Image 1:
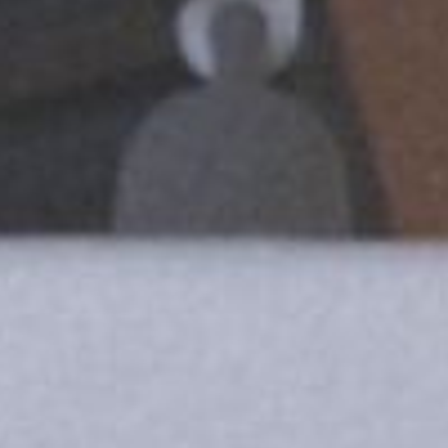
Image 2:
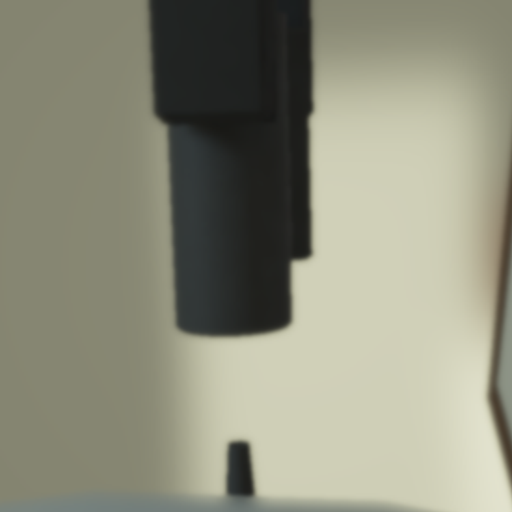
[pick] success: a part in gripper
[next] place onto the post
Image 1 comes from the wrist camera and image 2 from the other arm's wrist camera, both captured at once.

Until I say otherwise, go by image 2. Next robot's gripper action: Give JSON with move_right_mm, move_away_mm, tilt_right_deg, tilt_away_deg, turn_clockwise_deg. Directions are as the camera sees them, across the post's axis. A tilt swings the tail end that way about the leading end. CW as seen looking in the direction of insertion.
{"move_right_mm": 0.0, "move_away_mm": 0.0, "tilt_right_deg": 0, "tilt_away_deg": 0, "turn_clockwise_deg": 0}
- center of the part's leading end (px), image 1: (233, 184)
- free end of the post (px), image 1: (236, 96)
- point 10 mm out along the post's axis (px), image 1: (234, 169)
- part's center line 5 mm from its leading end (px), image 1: (232, 227)
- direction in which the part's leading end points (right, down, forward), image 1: [-0.06, -0.21, 0.98]
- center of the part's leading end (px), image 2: (234, 325)
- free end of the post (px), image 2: (238, 443)
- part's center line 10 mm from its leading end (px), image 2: (231, 224)
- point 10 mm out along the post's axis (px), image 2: (235, 345)
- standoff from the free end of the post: 12 mm
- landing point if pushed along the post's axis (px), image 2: (238, 443)
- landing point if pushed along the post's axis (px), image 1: (236, 96)
